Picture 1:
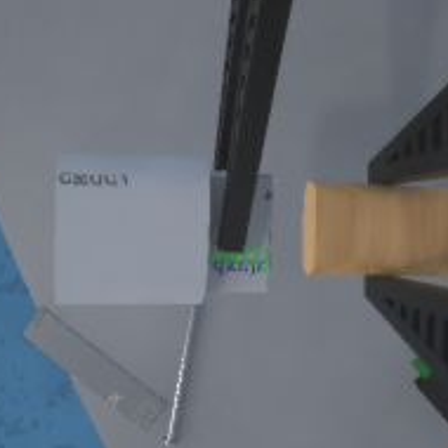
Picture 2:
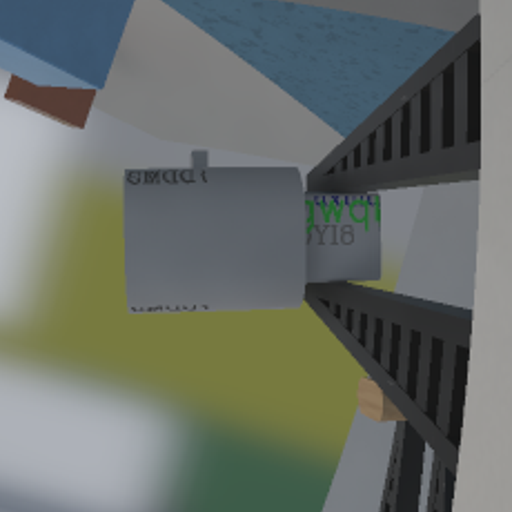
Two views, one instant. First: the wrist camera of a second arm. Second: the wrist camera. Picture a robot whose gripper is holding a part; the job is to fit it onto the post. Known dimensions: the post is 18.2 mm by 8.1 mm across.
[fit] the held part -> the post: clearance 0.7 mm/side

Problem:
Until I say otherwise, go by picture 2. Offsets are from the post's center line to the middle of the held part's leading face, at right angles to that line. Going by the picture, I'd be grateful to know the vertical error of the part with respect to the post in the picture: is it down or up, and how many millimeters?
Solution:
Up, 34.2 mm
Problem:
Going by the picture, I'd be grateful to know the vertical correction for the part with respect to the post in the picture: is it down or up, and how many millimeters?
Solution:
Down, 34.2 mm
